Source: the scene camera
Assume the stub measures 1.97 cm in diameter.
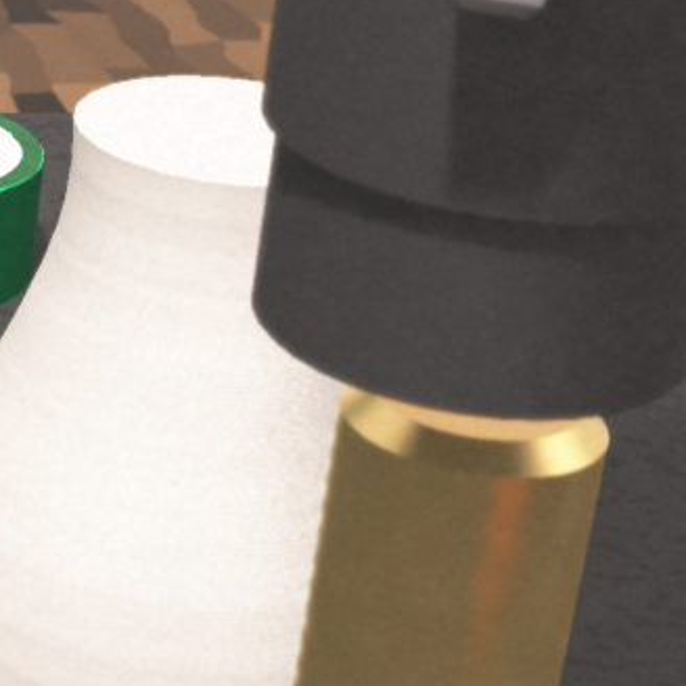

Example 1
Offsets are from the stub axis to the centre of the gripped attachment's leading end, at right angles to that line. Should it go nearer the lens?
No
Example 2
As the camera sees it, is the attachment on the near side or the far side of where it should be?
the near side
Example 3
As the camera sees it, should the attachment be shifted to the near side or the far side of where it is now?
the far side
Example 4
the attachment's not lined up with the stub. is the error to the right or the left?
to the left
